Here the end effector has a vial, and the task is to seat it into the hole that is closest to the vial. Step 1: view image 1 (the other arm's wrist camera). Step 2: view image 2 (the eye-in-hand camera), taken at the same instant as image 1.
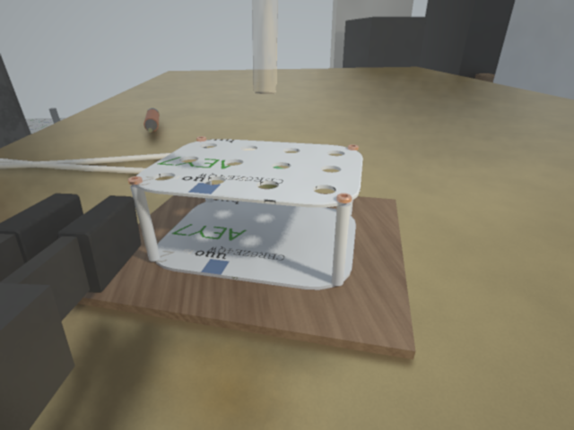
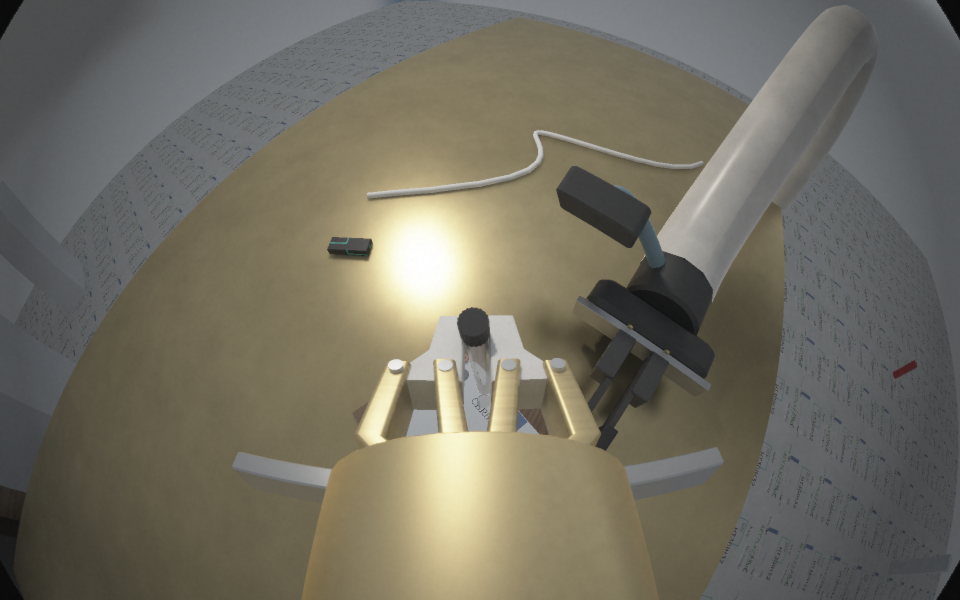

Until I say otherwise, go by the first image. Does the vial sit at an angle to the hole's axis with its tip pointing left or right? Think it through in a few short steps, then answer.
Tip at (264, 92)
20 mm back along its center line: (264, 28)
If it were straight, that would be at (262, 28)
The difference has a component of 2.9 px right
At about 3.06 px/mm, that's 2.9 / 3.06 = 0.9 mm
Its tail end leans asin(0.9 / 20) = 3° that way, so its tip points left
Answer: left
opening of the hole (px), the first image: (267, 184)
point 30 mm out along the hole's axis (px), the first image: (264, 108)
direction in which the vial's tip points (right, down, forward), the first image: [-0.04, 0.89, 0.46]
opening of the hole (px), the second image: (483, 401)
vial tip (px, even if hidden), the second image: (484, 387)
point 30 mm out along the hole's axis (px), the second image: (484, 390)
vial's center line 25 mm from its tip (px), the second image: (482, 375)
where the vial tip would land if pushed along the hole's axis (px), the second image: (483, 400)
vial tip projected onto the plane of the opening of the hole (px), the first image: (268, 184)
